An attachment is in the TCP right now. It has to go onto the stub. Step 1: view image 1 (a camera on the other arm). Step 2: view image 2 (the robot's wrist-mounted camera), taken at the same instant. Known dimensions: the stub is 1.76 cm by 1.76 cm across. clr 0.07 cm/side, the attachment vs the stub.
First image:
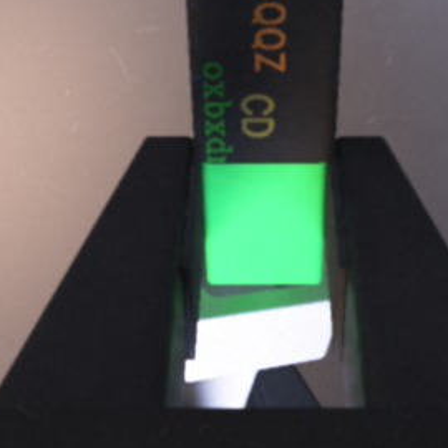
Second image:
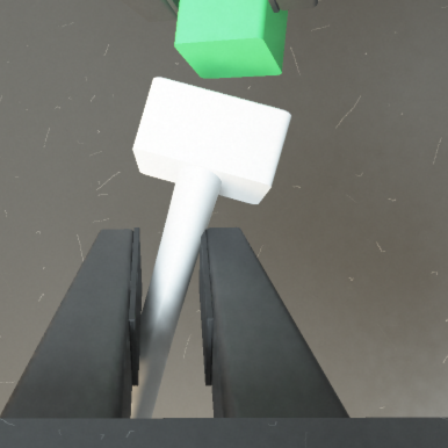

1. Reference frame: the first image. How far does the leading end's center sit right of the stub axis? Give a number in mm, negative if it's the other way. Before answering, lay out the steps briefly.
Leading end at (243, 252), stub at (264, 245)
Gap along the axis ≈ 8.1 mm
Pushed straight on, it lands at (242, 215)
Its miss has a component of 21.6 px left
Scale that way ≈ 6.16 px/mm
Offset = 21.6 / 6.16 = 3.5 mm
So: -3.5
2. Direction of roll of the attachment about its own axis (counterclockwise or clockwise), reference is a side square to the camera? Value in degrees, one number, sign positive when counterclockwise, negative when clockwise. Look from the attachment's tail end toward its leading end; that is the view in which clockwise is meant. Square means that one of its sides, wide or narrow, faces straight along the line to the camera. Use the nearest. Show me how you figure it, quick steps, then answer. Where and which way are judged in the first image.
Across its leading end, its midline runs from (166, 261) to (316, 242)
Square to the camera, that would run from (164, 234) to (322, 270)
So it's rolled about 29° clockwise
So: -29
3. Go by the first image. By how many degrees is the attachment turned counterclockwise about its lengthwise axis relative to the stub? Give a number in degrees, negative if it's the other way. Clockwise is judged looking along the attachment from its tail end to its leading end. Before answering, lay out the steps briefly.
Across its leading end, its midline runs from (166, 261) to (316, 242)
Matched to the stub, that would run from (162, 241) to (322, 262)
So it's rolled about 21° clockwise
So: -21
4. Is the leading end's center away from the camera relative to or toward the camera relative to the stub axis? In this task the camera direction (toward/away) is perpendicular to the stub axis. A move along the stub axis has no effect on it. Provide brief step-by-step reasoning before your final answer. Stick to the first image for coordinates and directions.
The first image: leading end at (243, 252), stub at (264, 245)
The second image: leading end at (219, 112), stub at (229, 59)
Let g be the gap along the axis, d the offset away from the first image's camera, and s the offset to the right in the first image
s ≈ -3.5 mm
In the first image it looks 1.1 mm out along the axis: 0.75 g - 0.67 d - 0.01 s = 1.1
In the second image it looks 10.7 mm out along the axis: 0.92 g + 0.37 d - 0.12 s = 10.7
Solving: g = 8.1 mm, d = 7.5 mm
So: Away
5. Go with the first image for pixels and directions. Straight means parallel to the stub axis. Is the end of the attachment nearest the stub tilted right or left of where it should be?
right
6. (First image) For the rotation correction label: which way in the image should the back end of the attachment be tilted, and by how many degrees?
Right, 10°
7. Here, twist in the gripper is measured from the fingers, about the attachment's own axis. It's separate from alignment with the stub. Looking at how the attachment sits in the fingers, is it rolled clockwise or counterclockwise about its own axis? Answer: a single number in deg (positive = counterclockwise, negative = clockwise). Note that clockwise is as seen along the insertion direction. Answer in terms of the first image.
+1
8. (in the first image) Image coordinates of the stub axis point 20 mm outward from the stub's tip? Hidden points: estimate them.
(264, 332)
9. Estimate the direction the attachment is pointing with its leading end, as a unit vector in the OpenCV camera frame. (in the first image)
[0.18, -0.76, -0.62]
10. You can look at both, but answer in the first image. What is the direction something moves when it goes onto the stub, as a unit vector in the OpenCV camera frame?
[0.00, -0.77, -0.63]
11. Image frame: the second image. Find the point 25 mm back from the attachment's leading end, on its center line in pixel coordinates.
(186, 226)
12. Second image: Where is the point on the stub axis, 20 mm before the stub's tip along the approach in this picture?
(218, 157)
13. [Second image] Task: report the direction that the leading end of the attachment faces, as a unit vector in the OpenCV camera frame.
[0.28, -0.96, 0.02]
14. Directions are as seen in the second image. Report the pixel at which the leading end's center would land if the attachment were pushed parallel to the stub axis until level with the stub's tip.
(223, 75)
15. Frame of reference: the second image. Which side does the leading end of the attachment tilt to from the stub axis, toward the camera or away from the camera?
Toward
